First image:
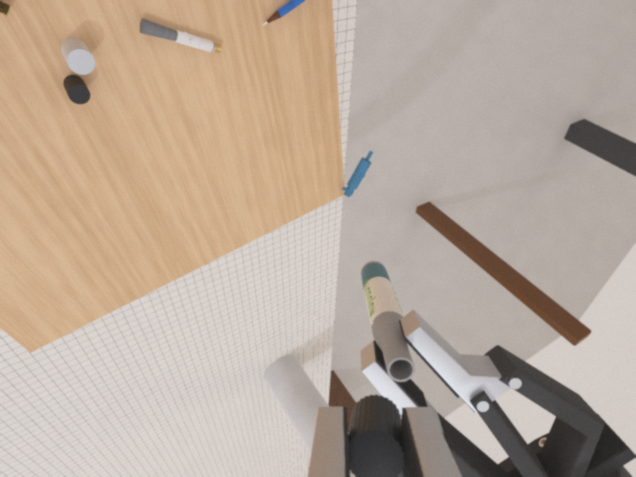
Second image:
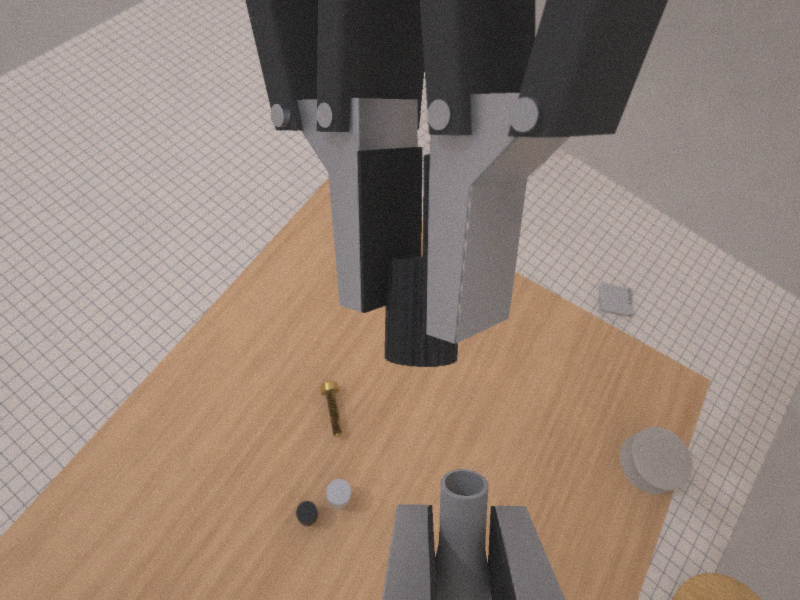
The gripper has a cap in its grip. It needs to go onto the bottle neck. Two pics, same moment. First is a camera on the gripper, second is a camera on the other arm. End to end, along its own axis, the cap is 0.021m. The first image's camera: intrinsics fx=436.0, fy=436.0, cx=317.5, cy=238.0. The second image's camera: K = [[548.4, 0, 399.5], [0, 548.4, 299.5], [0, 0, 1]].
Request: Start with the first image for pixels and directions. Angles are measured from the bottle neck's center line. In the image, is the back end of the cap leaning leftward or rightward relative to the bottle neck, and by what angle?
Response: Leftward, 4.6°
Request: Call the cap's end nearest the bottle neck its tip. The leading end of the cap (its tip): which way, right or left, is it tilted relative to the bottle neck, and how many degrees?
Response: Right, 4.6°
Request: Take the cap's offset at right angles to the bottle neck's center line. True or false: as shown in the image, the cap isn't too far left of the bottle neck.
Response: False
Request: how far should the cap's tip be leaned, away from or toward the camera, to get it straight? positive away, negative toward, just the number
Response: -10.8°
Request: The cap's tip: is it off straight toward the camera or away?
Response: Away, by 10.8°.
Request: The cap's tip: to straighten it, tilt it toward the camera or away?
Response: Toward, by 10.8°.
